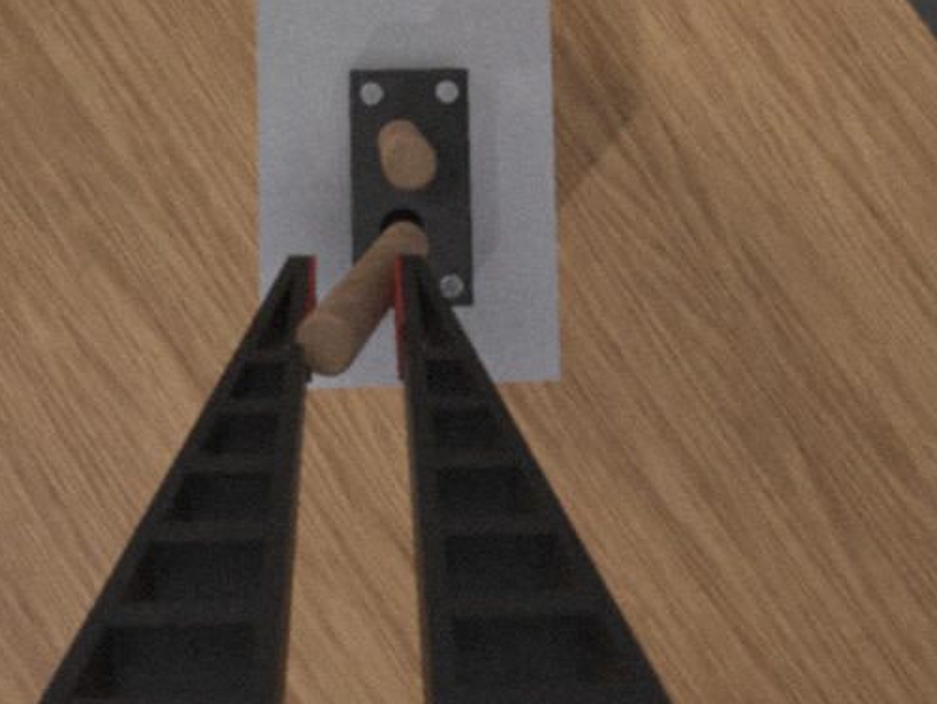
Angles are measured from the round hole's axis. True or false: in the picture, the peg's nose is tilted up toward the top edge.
True
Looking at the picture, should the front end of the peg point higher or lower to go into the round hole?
lower
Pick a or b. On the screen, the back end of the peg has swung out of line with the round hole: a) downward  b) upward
a
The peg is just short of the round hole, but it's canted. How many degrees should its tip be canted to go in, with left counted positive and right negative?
+16°
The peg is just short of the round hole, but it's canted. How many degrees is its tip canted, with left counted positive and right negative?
-16°
